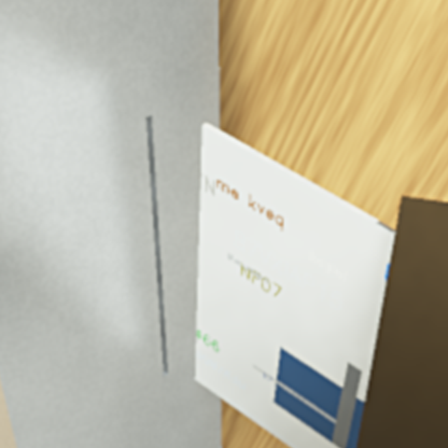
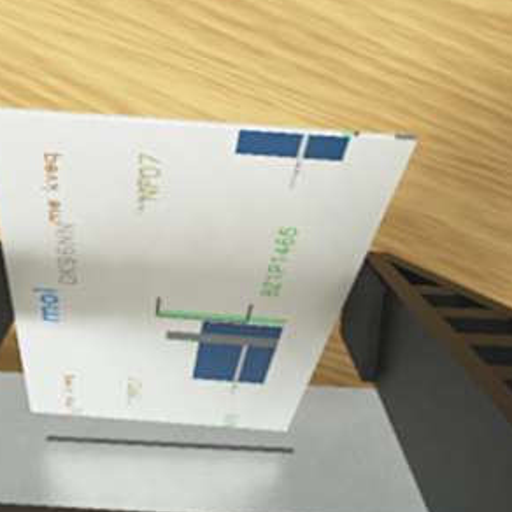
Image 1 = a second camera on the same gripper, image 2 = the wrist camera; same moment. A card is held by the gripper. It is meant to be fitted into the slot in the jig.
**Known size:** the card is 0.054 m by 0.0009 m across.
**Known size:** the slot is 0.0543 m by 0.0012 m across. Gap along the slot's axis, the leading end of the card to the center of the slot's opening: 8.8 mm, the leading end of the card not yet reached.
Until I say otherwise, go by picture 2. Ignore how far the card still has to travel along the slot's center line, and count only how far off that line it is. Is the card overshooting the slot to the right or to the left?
left

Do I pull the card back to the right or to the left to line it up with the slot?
right

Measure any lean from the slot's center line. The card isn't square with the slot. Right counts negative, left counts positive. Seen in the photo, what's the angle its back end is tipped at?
-4°

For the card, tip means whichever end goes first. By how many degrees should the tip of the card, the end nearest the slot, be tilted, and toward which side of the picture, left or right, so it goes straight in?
4° to the right

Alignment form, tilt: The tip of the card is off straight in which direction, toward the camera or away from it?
The tip is off straight by 2° away from the camera.

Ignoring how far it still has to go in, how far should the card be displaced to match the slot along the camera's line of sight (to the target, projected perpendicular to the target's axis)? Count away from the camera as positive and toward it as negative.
-1 mm

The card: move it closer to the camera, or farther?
Closer
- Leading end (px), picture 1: [199, 266]
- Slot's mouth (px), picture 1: [158, 261]
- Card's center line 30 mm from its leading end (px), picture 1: [330, 351]
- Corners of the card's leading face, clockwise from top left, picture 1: [201, 132], [205, 131], [198, 371], [194, 373]
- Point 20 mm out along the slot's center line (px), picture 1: [242, 307]
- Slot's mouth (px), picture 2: [169, 444]
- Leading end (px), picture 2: [158, 419]
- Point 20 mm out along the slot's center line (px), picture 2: [169, 400]
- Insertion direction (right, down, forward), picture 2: [0.03, 0.67, 0.74]
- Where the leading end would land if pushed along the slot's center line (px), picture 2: [158, 438]
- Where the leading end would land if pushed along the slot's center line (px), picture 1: [163, 247]
